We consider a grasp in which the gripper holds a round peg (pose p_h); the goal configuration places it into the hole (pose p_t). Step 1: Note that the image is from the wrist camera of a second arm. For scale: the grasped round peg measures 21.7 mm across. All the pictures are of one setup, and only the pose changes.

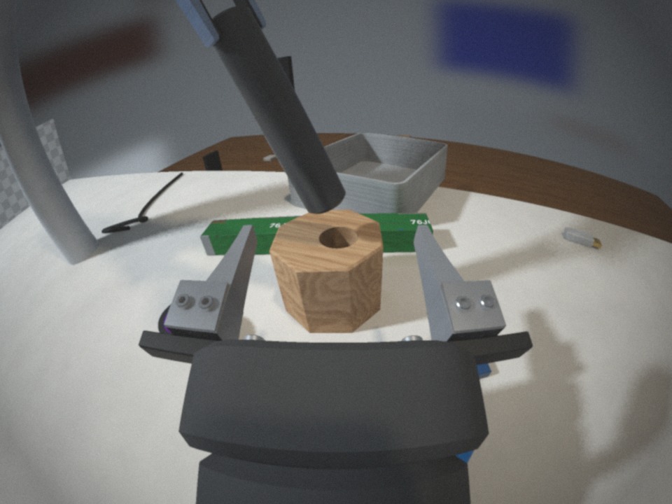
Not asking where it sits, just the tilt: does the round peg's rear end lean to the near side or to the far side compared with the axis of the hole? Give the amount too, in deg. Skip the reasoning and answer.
2° to the far side
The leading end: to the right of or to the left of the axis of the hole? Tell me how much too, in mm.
4.1 mm left
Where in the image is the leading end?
x=327, y=203

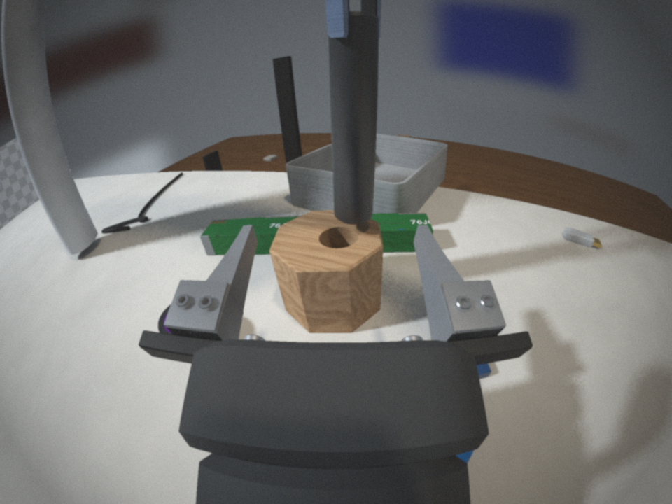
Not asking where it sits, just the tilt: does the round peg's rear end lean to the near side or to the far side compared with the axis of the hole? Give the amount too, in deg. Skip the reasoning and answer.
4° to the near side
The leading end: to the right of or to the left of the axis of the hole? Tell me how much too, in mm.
8.9 mm right
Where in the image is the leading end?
x=353, y=215

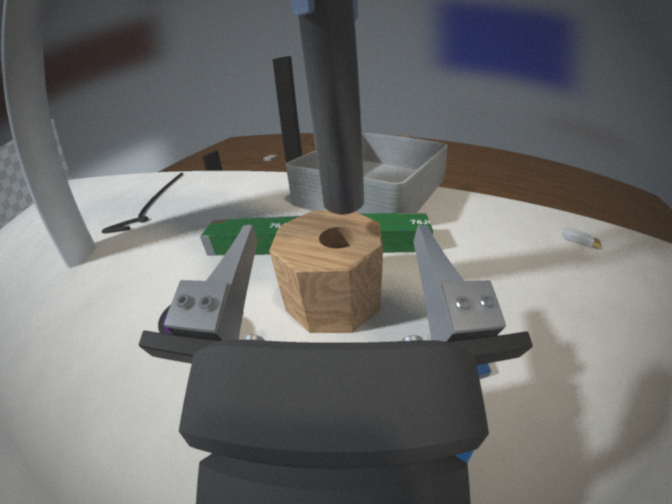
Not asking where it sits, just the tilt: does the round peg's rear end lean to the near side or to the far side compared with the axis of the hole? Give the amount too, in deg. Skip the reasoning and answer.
8° to the near side
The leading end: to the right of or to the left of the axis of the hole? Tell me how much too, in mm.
4.2 mm right
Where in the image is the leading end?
x=344, y=204

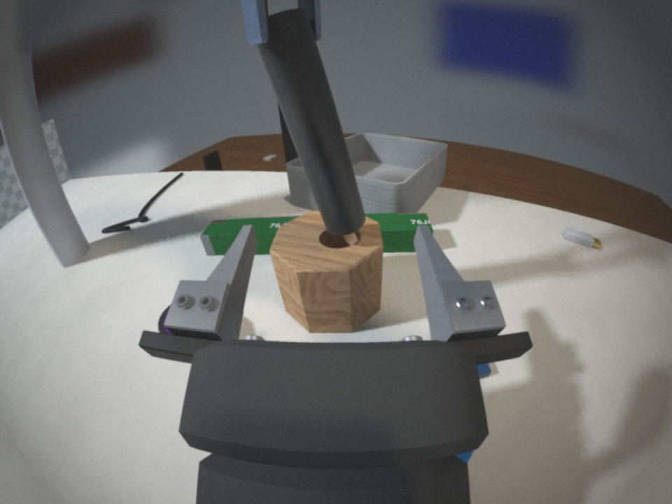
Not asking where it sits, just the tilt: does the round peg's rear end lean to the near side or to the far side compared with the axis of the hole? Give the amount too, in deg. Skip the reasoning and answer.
7° to the near side
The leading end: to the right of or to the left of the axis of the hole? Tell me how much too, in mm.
4.6 mm right
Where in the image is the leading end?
x=346, y=224
